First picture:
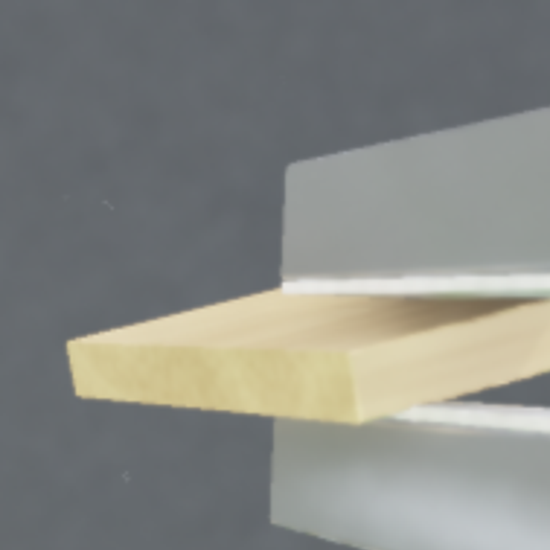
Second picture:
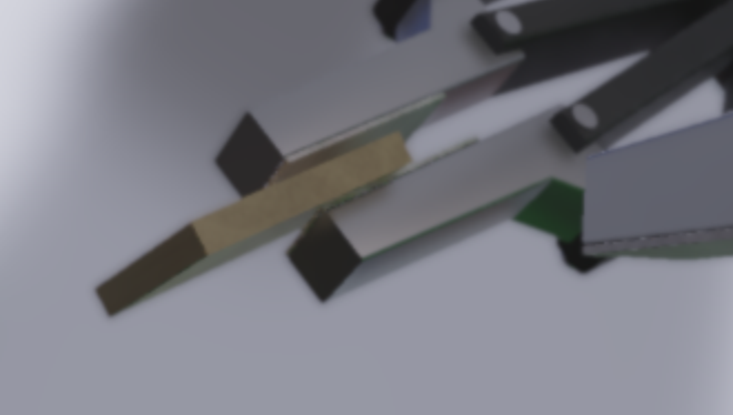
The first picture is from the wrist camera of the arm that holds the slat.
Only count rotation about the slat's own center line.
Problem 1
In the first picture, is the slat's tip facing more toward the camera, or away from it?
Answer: away
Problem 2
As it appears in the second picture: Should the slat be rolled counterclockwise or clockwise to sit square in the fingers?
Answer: counterclockwise
